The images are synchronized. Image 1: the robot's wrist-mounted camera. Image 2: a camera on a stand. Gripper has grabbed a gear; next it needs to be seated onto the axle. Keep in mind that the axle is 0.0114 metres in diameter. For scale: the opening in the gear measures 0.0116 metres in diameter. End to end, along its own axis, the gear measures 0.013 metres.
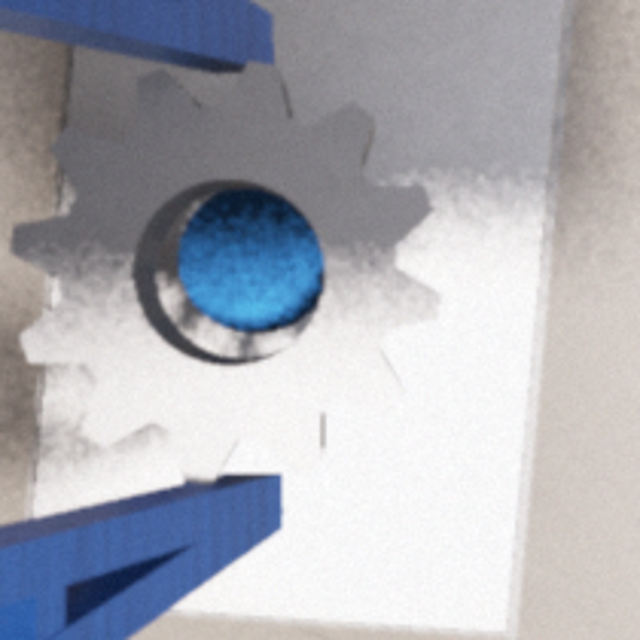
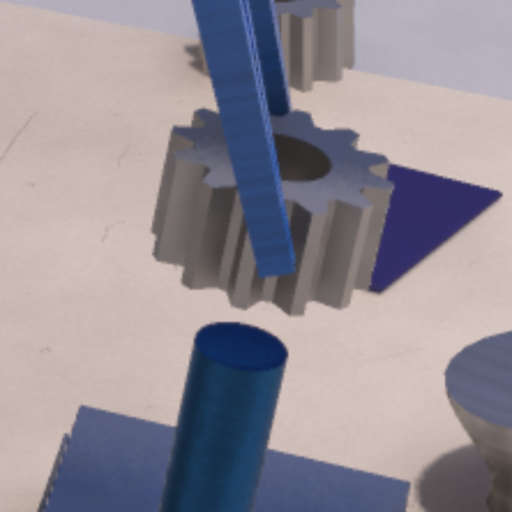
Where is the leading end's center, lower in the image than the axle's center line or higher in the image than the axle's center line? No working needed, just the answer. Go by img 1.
lower

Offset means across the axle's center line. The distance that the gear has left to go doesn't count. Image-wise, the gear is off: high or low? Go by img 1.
Low
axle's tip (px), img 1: (256, 258)
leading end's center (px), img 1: (243, 273)
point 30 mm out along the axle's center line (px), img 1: (226, 255)
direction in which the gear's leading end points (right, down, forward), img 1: [-0.15, -0.03, 0.99]
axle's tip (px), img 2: (241, 346)
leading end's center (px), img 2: (260, 258)
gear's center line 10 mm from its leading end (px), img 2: (276, 182)
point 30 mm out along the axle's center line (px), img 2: (290, 121)
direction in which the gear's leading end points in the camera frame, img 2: [-0.17, 0.83, 0.53]
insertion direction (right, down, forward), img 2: [-0.17, 0.83, 0.53]
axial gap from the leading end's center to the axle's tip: 13 mm
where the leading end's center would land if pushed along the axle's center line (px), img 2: (240, 350)
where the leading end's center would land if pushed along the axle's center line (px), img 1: (254, 272)
